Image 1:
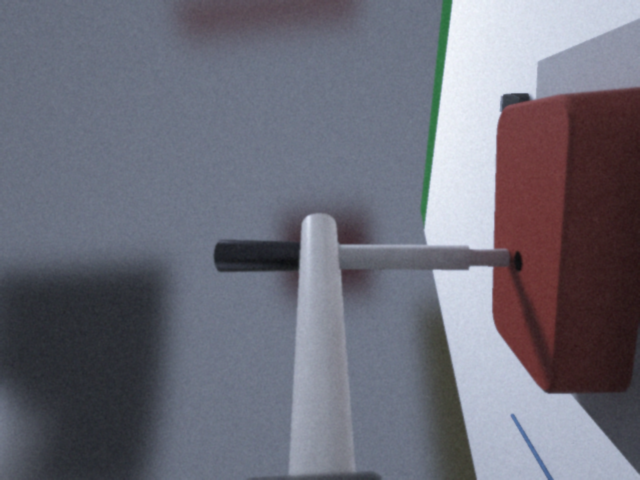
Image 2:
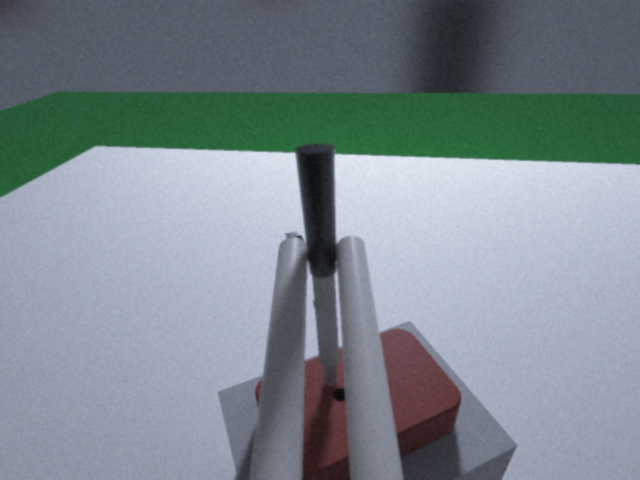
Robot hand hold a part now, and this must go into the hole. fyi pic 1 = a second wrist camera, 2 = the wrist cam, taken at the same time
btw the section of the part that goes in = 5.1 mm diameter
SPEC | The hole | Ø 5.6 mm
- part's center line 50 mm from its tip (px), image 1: (334, 256)
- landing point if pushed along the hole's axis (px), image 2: (330, 381)
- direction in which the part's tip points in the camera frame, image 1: [0.98, 0.00, -0.21]
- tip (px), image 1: (507, 258)
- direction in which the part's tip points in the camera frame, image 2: [0.06, 0.89, 0.45]
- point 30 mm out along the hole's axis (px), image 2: (339, 338)
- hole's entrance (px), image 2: (340, 394)
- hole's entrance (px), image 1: (518, 261)
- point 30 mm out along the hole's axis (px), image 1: (404, 267)
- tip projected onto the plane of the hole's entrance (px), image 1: (508, 258)
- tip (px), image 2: (330, 381)
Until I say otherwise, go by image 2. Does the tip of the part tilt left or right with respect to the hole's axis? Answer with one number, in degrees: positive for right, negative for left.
1
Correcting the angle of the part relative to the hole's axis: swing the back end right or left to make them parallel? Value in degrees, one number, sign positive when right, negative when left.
1
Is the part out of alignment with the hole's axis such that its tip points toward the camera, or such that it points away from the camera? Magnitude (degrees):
toward, 7°
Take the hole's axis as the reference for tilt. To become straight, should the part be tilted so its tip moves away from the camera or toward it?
It should be tilted so its tip moves away from the camera.
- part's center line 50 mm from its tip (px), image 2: (322, 267)
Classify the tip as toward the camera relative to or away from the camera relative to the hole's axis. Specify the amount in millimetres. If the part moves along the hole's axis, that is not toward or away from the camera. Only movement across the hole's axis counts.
away, 5 mm
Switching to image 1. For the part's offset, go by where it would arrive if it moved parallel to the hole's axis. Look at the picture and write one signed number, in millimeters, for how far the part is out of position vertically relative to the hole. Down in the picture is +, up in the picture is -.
-1 mm
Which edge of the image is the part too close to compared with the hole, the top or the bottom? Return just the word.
top
